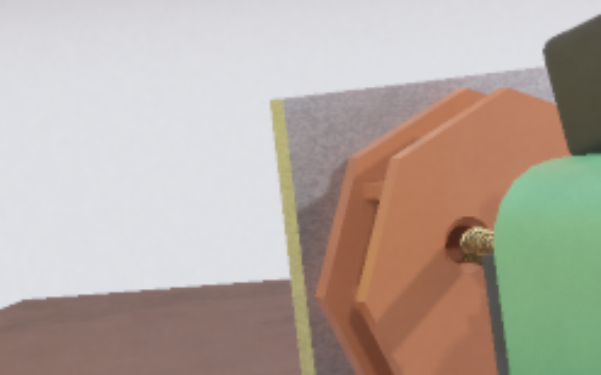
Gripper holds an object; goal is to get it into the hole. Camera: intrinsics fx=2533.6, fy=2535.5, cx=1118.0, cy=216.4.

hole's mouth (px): [467, 244]
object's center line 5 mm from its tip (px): [487, 249]
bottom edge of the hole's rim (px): [466, 264]
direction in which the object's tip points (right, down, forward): [-0.73, -0.16, 0.67]
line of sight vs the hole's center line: 33.3 degrees
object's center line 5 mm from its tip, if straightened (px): [488, 245]
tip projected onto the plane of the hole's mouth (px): [467, 244]
